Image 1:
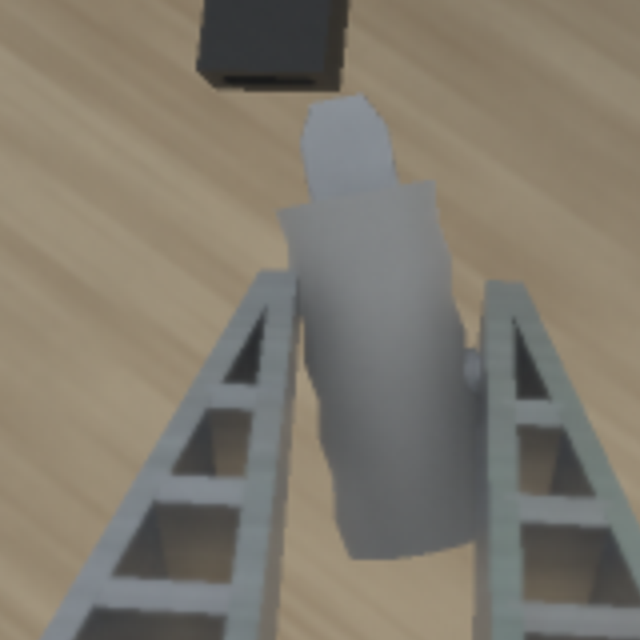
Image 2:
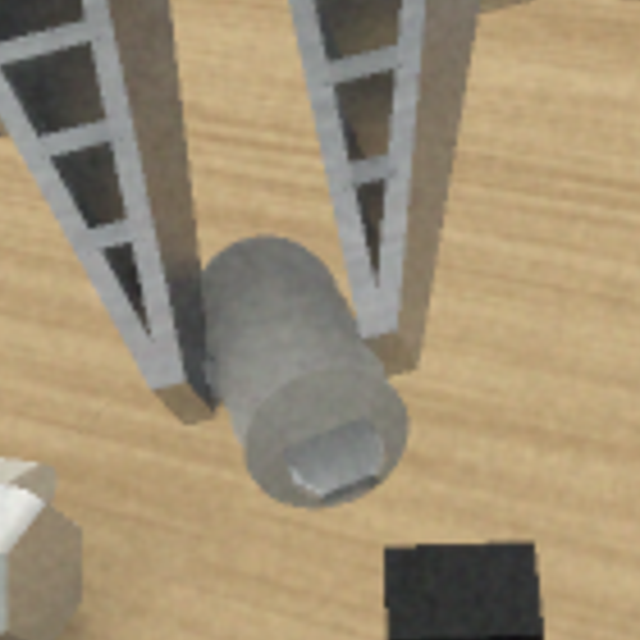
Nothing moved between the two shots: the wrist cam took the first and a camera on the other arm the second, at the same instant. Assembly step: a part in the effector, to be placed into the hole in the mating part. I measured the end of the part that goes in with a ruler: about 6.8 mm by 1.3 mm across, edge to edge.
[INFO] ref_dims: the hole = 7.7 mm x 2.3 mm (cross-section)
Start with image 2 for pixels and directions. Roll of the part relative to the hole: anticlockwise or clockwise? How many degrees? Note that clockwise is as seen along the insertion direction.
clockwise, 15°
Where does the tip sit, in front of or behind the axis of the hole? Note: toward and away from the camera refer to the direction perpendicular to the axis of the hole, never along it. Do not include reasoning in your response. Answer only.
in front
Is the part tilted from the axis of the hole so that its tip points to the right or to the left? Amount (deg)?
right, 13°
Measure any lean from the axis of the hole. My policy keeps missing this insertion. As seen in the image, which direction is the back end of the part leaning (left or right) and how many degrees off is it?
Left, 13 degrees
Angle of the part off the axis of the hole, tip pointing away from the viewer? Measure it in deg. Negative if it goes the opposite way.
-16
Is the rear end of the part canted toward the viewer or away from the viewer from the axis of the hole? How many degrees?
away, 16°
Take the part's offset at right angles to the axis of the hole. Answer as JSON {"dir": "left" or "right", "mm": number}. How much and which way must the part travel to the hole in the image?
{"dir": "right", "mm": 7.3}
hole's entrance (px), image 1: x=268, y=81
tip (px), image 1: x=336, y=99
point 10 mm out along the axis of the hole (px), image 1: x=254, y=203
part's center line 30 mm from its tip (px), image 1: x=414, y=497
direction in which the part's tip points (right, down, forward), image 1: [-0.19, -0.98, 0.04]
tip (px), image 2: x=350, y=488
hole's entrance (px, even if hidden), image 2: x=458, y=567
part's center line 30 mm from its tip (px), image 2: x=267, y=311
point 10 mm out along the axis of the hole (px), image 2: x=451, y=465
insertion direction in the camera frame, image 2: [0.07, 0.77, -0.64]
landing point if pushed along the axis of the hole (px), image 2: x=351, y=521
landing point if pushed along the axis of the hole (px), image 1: x=340, y=60
